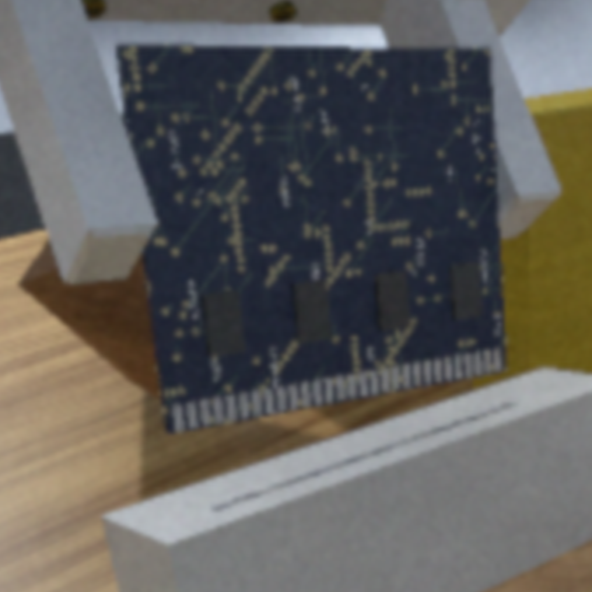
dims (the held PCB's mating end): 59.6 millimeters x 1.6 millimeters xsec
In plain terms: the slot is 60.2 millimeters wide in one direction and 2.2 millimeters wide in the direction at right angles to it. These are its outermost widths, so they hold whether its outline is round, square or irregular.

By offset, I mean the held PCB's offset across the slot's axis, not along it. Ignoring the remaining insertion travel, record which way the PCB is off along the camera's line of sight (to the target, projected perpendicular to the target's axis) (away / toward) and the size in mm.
Toward, 5 mm
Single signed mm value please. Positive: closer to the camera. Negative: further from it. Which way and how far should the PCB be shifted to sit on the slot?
-5
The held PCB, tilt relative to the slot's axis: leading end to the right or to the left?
Left
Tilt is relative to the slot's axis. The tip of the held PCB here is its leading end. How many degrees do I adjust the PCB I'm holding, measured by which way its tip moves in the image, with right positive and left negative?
4°
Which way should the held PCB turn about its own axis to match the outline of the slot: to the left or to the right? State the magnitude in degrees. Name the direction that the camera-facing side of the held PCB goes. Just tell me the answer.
Right, 5 deg
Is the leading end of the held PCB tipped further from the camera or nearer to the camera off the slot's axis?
Nearer
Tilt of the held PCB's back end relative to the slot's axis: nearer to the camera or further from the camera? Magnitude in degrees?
Further, 3 deg
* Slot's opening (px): x=378, y=451
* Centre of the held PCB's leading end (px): x=351, y=399
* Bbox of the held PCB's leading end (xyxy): [171, 371, 502, 433]
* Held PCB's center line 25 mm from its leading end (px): x=337, y=233
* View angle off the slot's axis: 74 deg
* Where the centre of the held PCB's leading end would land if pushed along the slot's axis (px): x=361, y=462
